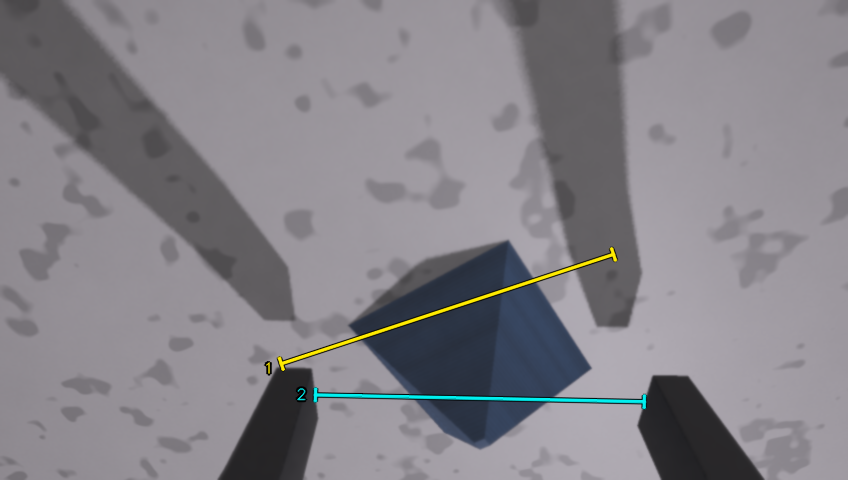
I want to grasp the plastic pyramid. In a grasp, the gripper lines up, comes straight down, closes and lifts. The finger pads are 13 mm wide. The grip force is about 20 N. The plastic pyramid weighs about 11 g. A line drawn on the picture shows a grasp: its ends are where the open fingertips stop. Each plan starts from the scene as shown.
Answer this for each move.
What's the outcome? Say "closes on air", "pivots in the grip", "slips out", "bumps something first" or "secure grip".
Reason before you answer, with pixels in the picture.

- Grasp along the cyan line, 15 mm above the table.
Open fingertips: (315, 394) and (644, 401)
Way in: clear.
The fingers overlap it by 10 mm from their tips.
They meet a corner or a slope.
That's too steep for friction to hold.
Answer: slips out

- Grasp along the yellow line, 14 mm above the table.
Open fingertips: (281, 363) and (613, 254)
Way in: clear.
Between the pads: nothing. They close 4 mm to the side of it.
Answer: closes on air
